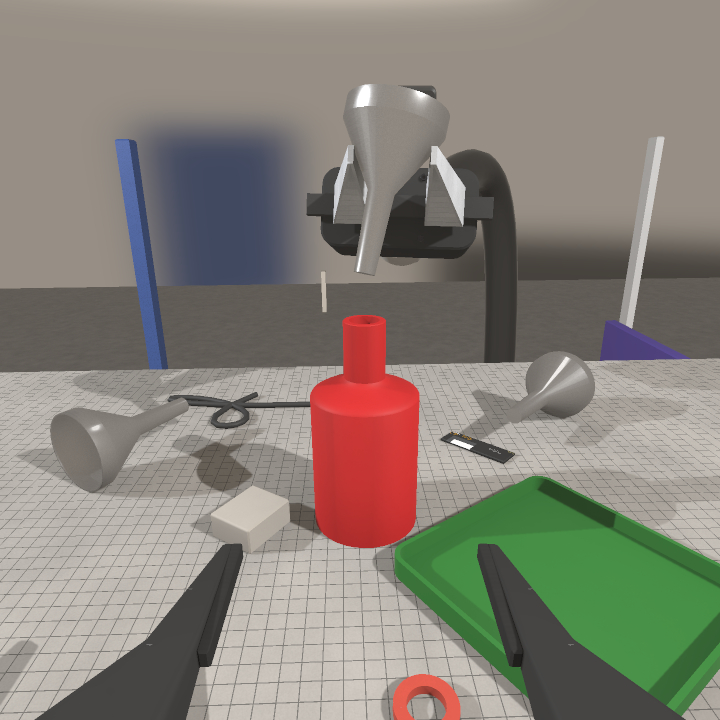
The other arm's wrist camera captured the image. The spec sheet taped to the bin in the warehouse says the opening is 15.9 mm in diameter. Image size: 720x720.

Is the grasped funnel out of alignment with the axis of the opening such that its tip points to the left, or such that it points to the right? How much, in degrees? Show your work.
Tip at (364, 273)
50 mm back along its center line: (384, 176)
If it were straight, that would be at (363, 171)
The difference has a component of 21.1 px to the right
At about 1.99 px/mm, that's 21.1 / 1.99 = 10.6 mm
Its rear end leans asin(10.6 / 50) = 12° that way, so its tip points to the left
Answer: Left, 12°

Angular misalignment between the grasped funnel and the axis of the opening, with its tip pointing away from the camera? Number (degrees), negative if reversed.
-14

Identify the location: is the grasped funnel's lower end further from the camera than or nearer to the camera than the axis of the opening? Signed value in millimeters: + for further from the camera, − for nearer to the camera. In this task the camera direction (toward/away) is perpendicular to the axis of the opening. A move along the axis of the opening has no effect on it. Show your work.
Tip at (364, 273), opening at (364, 320)
Gap along the axis ≈ 21.2 mm
Pushed straight in, it lands at (364, 313)
Its miss has a component of 6.8 px further from the camera
Scale that way ≈ 0.48 px/mm
Offset = 6.8 / 0.48 = 14.2 mm
Answer: 14.2
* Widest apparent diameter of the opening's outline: 31 px
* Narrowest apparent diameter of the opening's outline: 8 px
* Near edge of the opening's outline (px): (364, 324)
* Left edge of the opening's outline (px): (348, 320)
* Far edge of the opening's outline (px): (364, 316)
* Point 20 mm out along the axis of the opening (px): (364, 280)
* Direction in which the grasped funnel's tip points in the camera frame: [-0.20, 0.97, 0.10]
